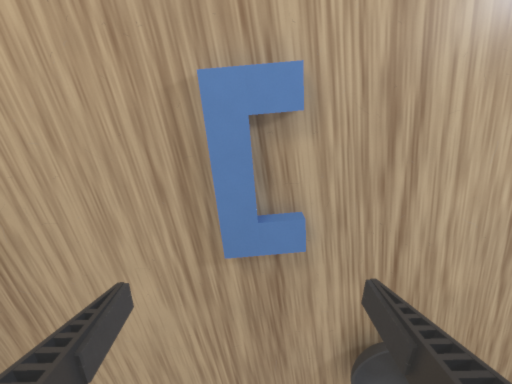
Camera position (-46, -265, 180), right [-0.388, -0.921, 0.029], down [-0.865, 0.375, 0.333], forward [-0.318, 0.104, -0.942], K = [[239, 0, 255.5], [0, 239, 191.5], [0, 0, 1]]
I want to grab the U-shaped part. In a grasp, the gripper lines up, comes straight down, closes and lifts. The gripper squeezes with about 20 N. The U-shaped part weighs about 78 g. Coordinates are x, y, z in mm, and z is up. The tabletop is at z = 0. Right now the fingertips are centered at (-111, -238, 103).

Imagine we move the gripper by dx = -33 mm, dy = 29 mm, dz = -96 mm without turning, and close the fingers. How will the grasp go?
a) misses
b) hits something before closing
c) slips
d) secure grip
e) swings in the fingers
b

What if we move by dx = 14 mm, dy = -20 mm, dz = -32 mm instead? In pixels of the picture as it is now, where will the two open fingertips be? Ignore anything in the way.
(181, 212) and (366, 211)

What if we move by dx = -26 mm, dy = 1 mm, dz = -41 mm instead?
(186, 275) and (340, 273)

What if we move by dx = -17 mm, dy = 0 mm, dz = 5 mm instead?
(150, 334) and (378, 329)

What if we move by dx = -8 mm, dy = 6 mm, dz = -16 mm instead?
(144, 286) and (339, 283)

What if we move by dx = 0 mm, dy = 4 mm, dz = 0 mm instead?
(122, 298) and (352, 294)

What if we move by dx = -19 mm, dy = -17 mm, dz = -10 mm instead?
(198, 296) and (399, 293)
